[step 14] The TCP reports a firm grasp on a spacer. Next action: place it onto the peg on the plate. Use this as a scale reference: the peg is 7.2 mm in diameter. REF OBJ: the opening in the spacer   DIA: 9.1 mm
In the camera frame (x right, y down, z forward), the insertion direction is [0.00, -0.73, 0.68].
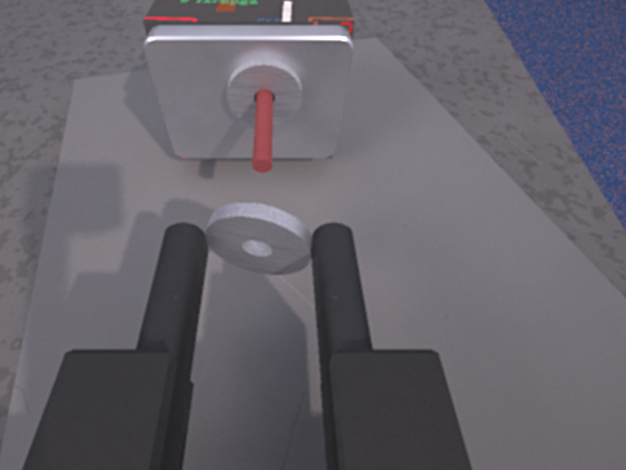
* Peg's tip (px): [262, 166]
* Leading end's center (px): [260, 234]
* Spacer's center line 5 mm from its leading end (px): [257, 248]
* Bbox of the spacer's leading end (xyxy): [210, 202, 313, 261]
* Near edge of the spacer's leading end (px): [261, 203]
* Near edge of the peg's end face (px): [262, 159]
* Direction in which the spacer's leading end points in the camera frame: [0.20, -0.71, 0.67]
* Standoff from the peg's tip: 26 mm
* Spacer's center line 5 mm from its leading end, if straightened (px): [260, 248]
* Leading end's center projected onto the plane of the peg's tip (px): [262, 170]
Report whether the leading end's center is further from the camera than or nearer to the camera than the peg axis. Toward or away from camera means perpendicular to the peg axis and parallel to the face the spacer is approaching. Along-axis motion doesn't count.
Further
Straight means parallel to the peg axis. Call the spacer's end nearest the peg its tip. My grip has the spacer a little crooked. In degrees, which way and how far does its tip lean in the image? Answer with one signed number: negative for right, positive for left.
-11°
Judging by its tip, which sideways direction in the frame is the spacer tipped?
Right
